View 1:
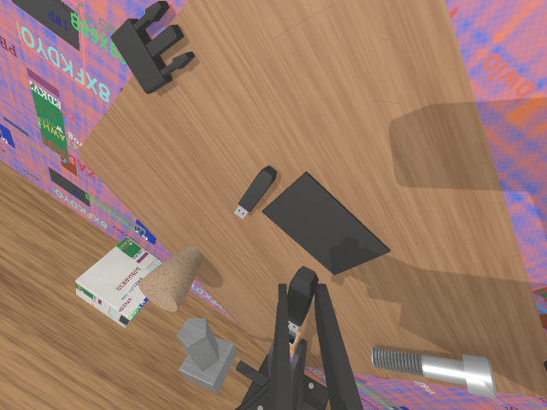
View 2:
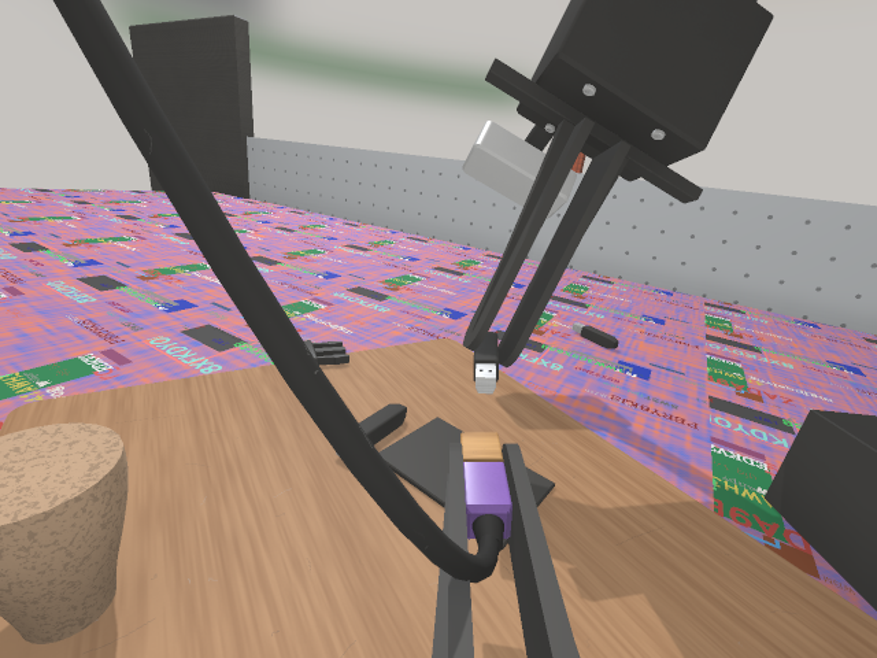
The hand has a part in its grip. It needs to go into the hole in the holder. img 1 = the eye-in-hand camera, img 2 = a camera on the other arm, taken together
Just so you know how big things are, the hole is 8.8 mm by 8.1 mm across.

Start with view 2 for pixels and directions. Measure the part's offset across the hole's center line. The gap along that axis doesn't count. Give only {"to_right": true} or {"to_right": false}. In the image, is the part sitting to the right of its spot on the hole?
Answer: {"to_right": true}
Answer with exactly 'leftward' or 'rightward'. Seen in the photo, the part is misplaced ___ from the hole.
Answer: rightward
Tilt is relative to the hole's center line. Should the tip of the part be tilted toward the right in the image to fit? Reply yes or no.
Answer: yes
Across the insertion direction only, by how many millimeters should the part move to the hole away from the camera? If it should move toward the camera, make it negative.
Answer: +5.1 mm
